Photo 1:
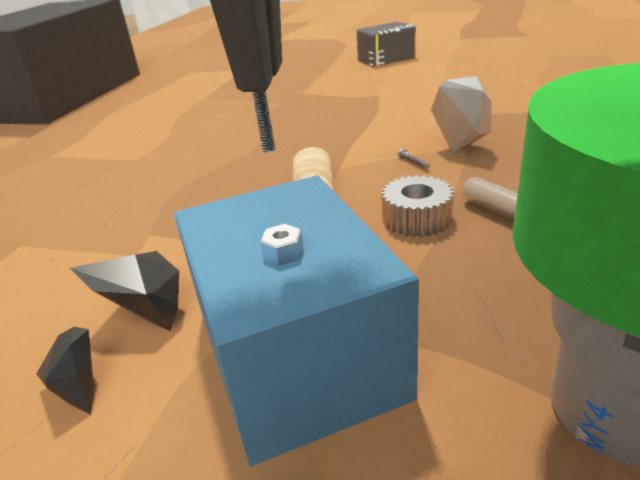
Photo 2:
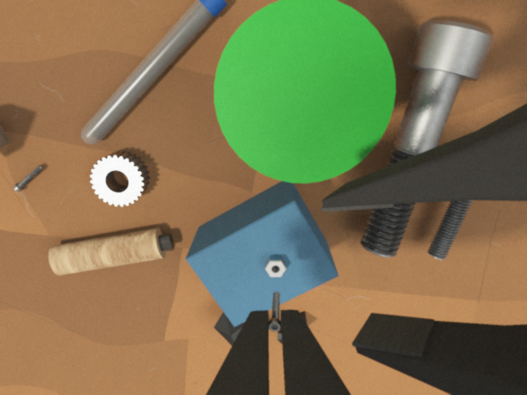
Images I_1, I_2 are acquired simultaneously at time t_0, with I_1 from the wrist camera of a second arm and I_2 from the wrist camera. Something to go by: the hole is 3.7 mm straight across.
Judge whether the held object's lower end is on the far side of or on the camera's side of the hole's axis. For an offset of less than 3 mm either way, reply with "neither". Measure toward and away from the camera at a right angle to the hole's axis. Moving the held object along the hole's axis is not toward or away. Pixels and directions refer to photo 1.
neither
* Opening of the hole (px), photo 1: (280, 234)
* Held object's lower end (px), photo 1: (269, 150)
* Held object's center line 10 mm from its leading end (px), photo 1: (261, 103)
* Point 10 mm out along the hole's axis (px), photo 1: (274, 196)
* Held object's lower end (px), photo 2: (276, 294)
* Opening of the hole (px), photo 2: (275, 269)
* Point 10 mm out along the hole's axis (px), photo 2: (276, 280)
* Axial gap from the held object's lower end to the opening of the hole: 20.9 mm
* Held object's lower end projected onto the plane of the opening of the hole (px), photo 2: (275, 268)
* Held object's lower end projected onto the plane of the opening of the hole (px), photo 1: (281, 234)
